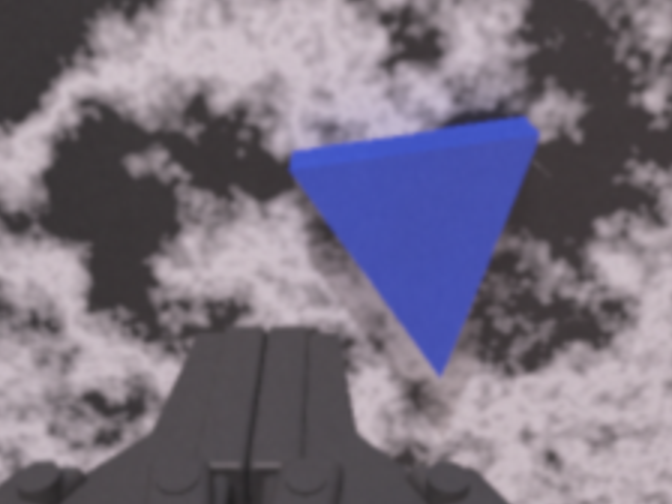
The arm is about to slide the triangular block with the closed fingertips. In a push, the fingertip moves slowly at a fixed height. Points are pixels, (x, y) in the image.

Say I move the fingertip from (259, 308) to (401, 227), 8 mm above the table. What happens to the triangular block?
It slides along with almost no turn.
